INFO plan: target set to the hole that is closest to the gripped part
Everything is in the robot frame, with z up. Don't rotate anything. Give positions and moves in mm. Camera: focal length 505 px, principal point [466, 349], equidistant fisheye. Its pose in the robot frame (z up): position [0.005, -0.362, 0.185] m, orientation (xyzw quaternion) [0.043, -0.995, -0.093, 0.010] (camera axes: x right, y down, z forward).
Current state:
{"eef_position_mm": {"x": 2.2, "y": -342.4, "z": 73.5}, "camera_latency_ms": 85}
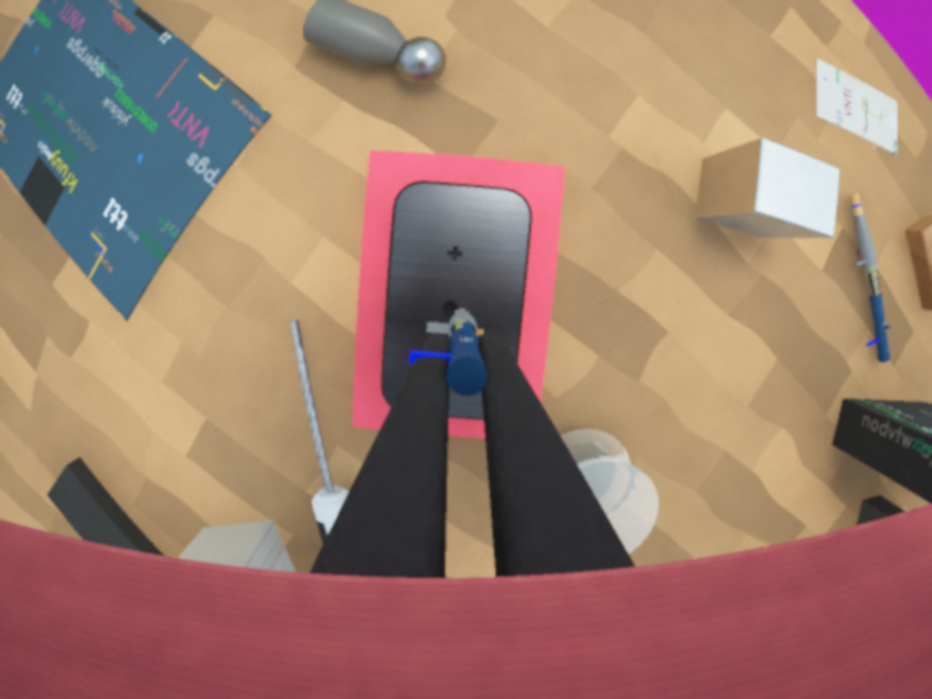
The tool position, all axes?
{"x": 2.2, "y": -342.4, "z": 73.5}

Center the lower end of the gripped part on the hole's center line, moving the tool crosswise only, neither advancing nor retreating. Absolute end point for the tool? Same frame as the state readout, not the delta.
{"x": 6.0, "y": -344.2, "z": 73.5}

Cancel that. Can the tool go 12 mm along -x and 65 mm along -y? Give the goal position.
{"x": -9.8, "y": -407.4, "z": 73.5}
